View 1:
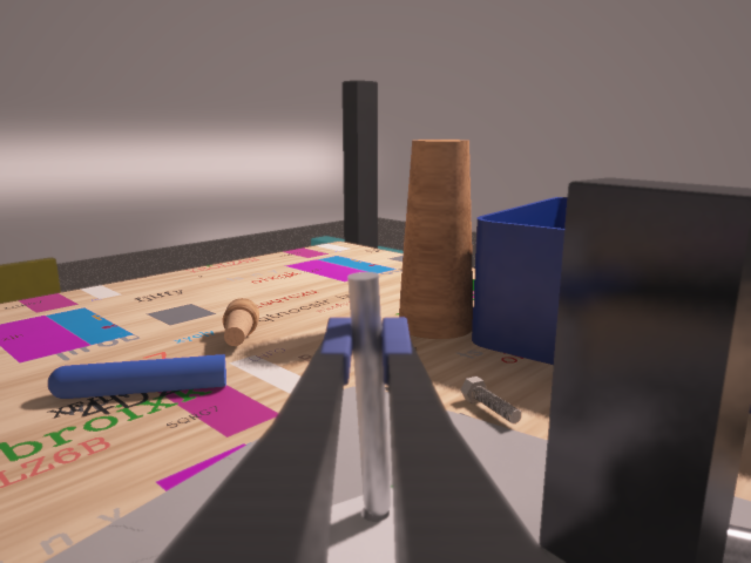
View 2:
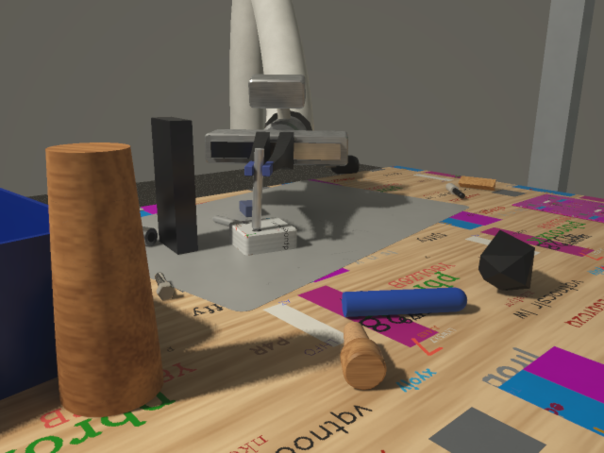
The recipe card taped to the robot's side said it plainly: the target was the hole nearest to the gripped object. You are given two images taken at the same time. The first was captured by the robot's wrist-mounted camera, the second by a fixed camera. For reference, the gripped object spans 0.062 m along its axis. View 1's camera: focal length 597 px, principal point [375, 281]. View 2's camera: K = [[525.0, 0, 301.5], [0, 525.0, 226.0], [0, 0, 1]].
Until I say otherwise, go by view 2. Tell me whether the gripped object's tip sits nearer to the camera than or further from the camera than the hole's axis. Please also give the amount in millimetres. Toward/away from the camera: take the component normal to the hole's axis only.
0.6 mm further
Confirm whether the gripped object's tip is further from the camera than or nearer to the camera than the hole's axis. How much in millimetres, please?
0.6 mm further
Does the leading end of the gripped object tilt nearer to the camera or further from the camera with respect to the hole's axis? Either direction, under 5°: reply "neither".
neither
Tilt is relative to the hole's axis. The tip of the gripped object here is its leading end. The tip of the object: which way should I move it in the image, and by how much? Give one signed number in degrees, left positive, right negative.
-3°
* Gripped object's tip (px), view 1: [378, 513]
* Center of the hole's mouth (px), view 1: [375, 512]
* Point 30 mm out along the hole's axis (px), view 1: [375, 405]
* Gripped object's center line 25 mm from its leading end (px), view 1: [372, 424]
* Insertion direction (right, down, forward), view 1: [0.00, 0.97, 0.26]
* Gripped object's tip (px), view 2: [256, 230]
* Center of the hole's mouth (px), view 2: [256, 230]
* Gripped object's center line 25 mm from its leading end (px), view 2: [257, 198]
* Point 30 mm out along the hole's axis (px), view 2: [256, 192]
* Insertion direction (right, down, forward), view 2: [-0.01, 0.96, 0.27]
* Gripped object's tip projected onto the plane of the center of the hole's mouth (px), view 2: [256, 230]
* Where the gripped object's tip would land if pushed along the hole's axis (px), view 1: [378, 513]
